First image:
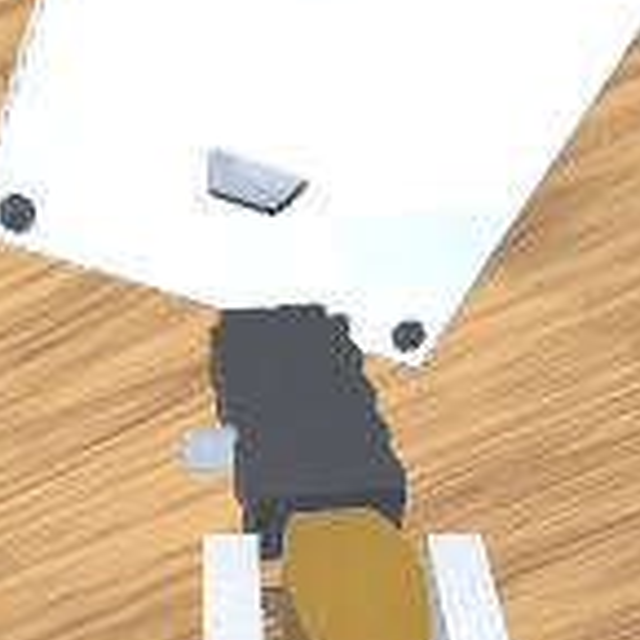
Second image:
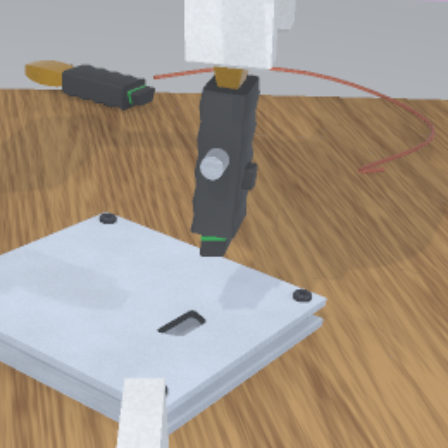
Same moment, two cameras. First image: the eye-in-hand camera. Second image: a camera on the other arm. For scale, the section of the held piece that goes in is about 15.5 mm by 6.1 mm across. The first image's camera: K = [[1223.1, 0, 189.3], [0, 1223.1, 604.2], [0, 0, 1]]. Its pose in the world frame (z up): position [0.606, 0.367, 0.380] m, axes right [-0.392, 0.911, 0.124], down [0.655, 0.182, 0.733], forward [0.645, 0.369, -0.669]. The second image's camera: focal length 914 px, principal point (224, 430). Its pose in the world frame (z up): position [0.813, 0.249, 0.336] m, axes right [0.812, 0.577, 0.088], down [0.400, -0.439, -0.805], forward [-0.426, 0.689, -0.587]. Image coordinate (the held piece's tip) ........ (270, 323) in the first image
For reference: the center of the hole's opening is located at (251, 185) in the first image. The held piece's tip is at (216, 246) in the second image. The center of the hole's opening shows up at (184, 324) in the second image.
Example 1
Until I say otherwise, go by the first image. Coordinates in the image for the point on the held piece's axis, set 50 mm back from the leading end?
(342, 570)

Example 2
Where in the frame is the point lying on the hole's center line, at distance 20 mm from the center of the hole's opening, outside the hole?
(273, 255)

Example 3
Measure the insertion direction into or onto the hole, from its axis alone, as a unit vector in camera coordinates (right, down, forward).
[-0.12, -0.73, 0.67]

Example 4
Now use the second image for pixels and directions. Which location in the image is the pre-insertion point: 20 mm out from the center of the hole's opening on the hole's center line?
(189, 259)

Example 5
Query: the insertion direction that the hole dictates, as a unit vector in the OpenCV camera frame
[-0.09, 0.80, 0.59]

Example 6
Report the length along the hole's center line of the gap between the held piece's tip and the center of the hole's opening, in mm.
25.6 mm

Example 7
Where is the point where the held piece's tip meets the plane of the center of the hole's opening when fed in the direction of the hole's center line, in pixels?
(209, 330)

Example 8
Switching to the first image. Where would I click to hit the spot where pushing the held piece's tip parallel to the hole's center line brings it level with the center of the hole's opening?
(243, 229)

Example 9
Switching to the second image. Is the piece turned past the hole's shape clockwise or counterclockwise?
counterclockwise

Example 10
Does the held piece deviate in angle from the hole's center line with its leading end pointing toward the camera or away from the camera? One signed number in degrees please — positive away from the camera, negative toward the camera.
0

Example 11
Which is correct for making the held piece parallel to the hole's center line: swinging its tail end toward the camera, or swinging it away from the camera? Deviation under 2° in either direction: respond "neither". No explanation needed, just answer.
neither

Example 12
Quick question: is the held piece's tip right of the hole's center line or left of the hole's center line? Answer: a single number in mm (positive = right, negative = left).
7.2

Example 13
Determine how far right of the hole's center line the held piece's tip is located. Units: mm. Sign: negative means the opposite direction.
7.2

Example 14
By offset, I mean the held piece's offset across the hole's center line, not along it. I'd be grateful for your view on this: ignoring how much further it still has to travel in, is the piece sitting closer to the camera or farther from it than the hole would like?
closer

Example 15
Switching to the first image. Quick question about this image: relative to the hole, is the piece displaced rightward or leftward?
It's displaced leftward.

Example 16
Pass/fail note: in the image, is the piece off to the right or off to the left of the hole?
Off to the left

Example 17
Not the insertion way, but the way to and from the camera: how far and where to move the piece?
6.9 mm closer to the camera

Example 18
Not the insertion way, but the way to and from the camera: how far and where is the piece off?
6.9 mm too far from the camera
